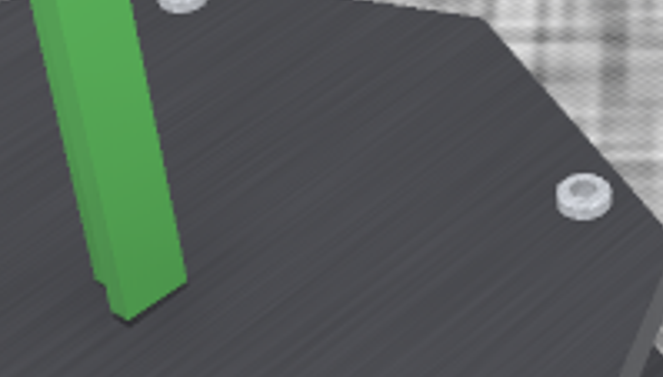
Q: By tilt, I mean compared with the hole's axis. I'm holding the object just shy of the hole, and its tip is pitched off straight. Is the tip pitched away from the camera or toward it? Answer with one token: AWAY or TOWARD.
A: TOWARD
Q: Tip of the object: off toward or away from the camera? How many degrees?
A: Toward, 5°
